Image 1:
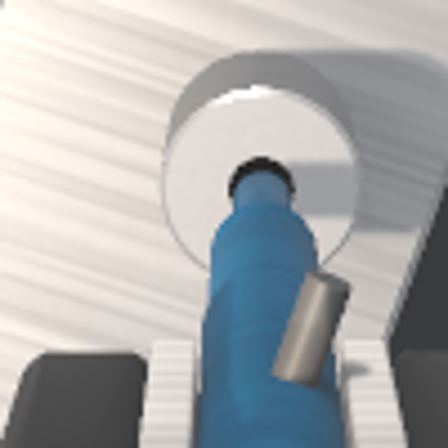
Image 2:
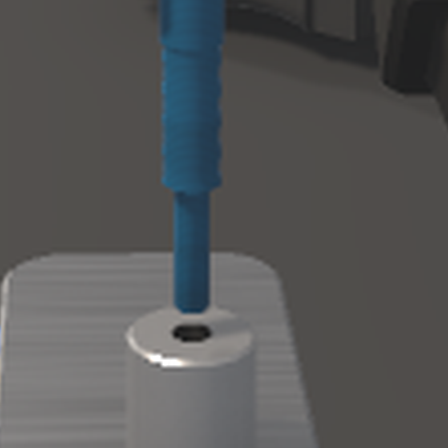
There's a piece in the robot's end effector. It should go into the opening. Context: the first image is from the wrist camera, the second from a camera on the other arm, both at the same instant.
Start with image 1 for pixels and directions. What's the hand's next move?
It's lined up and straight, so guide it straight in.
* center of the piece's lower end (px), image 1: (262, 199)
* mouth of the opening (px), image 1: (261, 189)
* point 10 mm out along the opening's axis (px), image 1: (263, 228)
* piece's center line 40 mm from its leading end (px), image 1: (269, 411)
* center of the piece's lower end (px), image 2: (191, 307)
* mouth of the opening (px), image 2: (191, 332)
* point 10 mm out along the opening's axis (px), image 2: (192, 237)
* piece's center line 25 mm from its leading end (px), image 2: (192, 67)
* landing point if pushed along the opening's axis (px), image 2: (191, 332)
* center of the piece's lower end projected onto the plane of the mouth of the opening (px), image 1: (261, 189)
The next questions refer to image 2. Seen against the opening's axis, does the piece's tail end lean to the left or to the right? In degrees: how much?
0°
